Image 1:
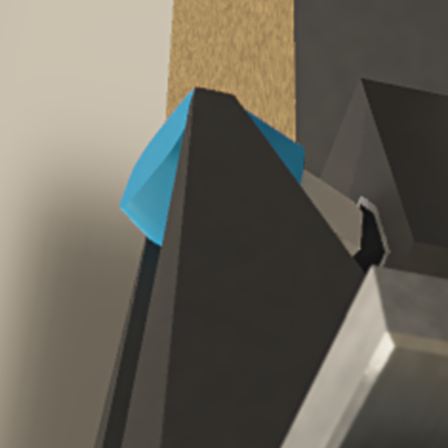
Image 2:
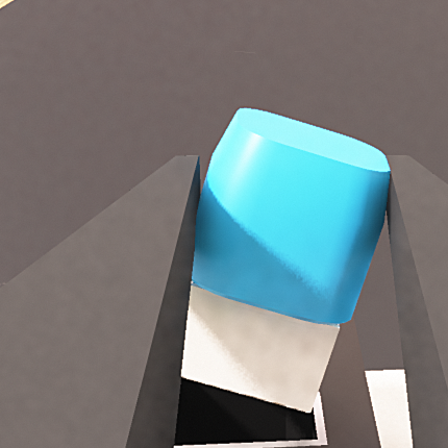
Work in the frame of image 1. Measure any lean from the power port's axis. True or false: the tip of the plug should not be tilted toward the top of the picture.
False
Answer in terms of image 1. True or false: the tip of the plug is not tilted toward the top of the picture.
True
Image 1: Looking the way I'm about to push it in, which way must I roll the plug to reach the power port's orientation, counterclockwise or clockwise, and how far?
Counterclockwise, 4°.
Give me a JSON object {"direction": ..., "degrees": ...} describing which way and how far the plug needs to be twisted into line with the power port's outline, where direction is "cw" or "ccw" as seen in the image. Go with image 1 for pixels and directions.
{"direction": "ccw", "degrees": 4}
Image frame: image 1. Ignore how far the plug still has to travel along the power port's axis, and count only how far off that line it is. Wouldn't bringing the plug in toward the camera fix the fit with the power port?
Yes
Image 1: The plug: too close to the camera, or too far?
Too far
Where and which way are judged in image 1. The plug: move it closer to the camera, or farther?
Closer
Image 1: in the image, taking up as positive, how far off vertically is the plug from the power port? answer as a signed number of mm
+0.8 mm
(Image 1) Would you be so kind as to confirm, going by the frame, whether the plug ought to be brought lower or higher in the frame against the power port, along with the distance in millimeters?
Lower, 0.8 mm
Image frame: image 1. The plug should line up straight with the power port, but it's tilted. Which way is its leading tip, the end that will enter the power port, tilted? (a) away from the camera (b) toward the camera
a
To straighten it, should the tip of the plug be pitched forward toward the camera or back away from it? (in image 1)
The tip should be pitched forward toward the camera.
